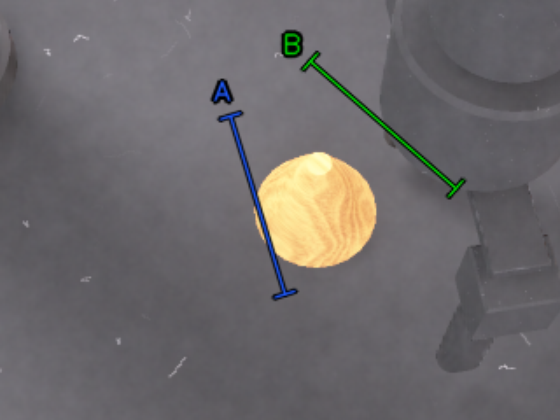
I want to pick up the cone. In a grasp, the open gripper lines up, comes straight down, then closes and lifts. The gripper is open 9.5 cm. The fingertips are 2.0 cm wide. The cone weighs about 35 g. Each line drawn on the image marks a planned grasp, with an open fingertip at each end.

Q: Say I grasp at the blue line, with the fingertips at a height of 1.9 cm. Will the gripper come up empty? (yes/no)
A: yes
